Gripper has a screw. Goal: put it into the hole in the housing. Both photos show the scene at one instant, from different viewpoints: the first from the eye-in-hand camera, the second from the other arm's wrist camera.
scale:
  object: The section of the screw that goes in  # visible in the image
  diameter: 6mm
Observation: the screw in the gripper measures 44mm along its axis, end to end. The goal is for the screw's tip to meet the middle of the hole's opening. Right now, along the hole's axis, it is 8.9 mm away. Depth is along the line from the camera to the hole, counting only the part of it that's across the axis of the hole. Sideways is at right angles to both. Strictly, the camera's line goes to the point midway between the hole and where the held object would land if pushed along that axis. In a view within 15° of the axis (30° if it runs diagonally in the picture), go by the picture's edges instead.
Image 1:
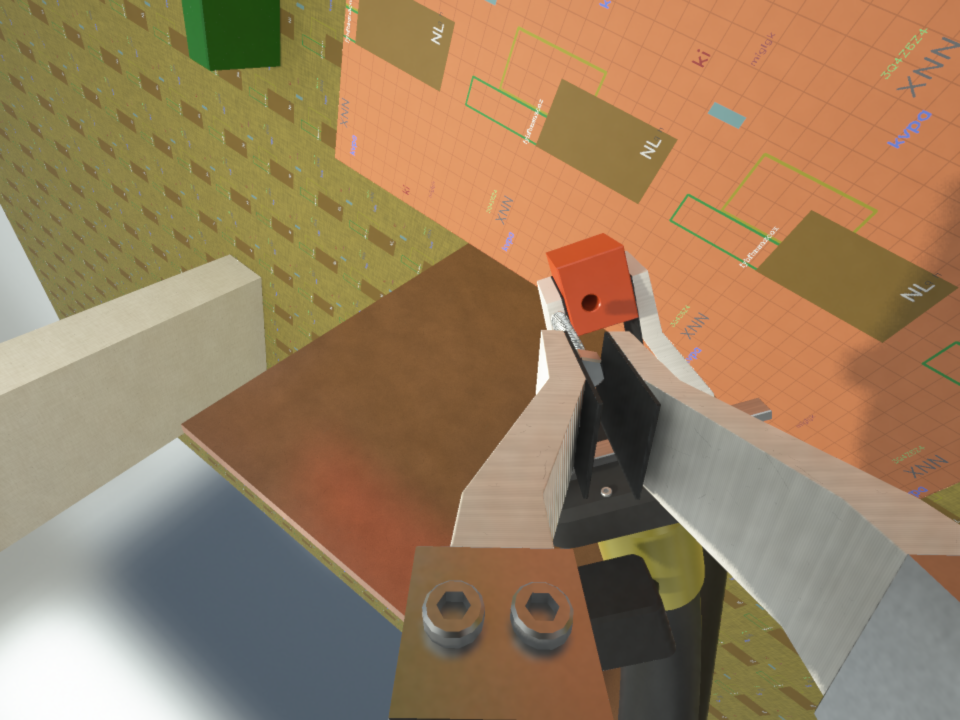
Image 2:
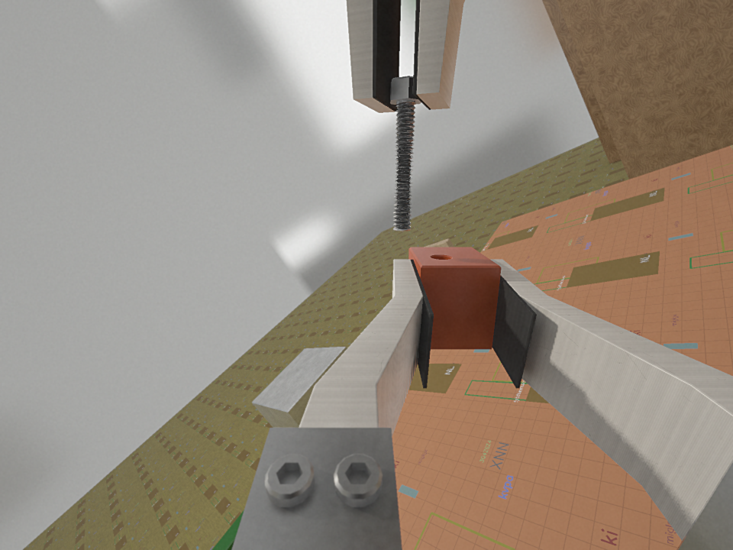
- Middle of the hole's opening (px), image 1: (590, 303)
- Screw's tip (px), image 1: (558, 319)
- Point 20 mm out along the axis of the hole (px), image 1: (604, 321)
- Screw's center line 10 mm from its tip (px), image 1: (563, 329)
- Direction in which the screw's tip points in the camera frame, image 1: [0.00, -0.41, 0.91]
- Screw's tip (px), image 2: (401, 229)
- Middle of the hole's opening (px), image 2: (441, 257)
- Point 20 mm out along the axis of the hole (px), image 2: (445, 195)
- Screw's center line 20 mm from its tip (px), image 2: (403, 166)
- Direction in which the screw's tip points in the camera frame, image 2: [0.00, 0.96, 0.27]
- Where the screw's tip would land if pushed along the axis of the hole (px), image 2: (401, 256)
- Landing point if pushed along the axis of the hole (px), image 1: (554, 311)
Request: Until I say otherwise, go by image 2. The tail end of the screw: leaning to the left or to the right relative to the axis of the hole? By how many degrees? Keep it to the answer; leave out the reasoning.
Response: 0.0°
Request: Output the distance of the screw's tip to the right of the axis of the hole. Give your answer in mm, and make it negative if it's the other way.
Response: -13
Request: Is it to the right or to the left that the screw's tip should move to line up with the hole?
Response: Right
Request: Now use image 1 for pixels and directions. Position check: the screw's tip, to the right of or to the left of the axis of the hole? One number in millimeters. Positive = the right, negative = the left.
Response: -12
